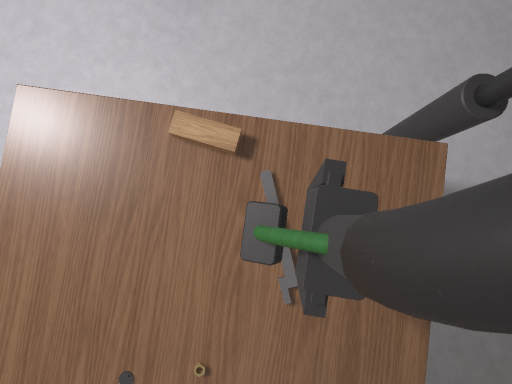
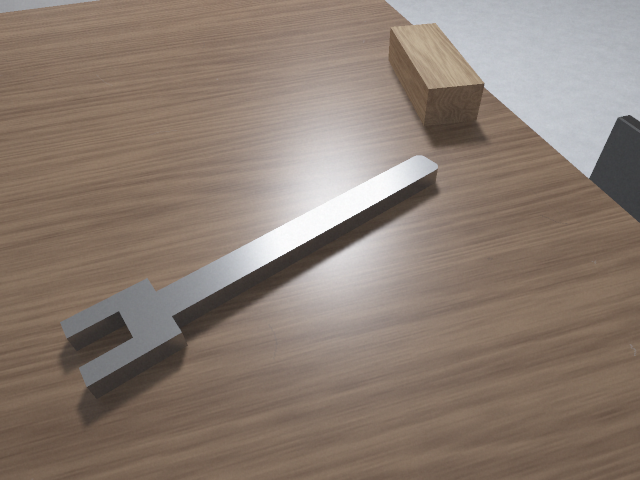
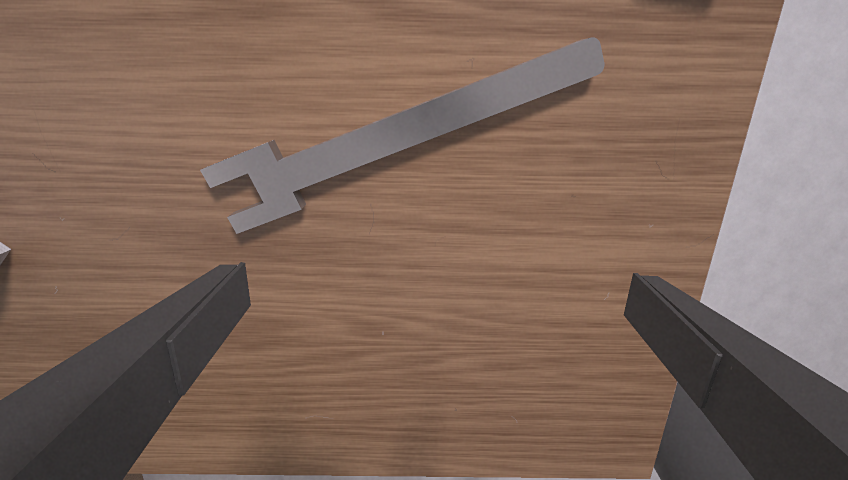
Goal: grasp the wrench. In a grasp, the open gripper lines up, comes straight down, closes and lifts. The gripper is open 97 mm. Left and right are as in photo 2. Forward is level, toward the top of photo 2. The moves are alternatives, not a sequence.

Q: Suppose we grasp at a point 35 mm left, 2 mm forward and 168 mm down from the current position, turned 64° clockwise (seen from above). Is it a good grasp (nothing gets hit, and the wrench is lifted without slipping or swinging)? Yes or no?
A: Yes

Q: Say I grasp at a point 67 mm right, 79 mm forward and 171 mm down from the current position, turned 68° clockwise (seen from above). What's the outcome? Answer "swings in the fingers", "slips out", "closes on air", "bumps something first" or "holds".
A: swings in the fingers

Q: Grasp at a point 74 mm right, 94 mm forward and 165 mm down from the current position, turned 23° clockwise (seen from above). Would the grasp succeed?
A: No.

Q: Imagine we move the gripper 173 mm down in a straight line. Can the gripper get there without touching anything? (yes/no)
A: no

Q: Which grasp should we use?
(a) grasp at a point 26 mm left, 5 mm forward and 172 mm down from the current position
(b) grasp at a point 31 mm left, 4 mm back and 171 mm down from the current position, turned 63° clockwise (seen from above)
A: (b)

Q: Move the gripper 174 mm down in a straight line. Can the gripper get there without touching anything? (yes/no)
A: no
